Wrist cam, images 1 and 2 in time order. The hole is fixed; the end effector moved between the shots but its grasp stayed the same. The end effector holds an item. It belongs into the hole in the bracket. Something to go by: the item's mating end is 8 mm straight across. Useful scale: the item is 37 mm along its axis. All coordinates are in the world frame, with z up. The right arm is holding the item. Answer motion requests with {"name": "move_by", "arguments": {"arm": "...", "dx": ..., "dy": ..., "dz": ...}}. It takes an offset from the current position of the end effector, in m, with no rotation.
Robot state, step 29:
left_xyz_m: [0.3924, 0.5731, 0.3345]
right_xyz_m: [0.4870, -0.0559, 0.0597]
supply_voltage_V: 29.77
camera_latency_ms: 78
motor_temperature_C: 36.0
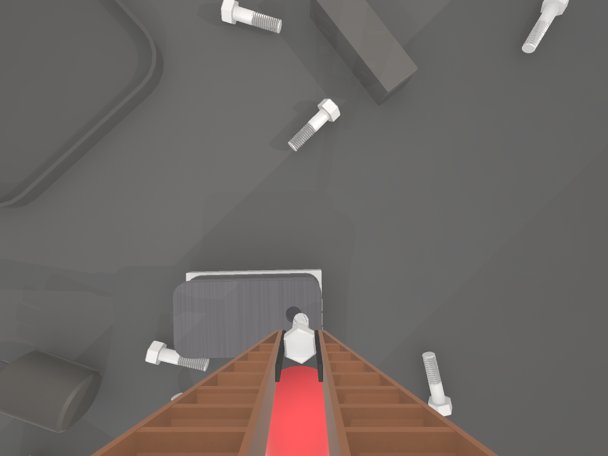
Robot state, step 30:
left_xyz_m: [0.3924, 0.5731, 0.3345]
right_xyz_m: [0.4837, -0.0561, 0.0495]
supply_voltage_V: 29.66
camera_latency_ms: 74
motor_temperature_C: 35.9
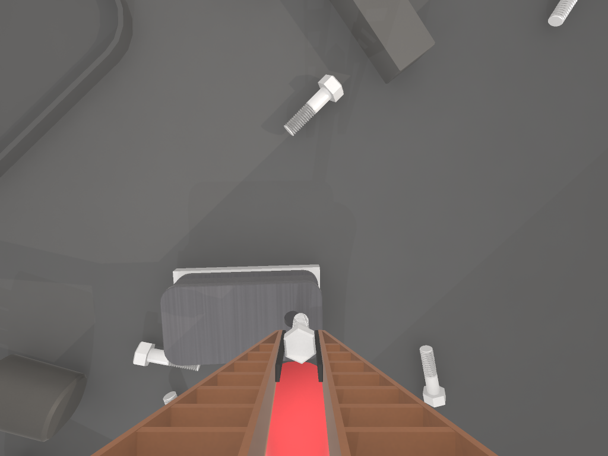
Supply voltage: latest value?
29.66 V
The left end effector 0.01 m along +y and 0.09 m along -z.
{"name": "move_by", "arguments": {"arm": "left", "dx": 0.0000, "dy": 0.0100, "dz": -0.0900}}
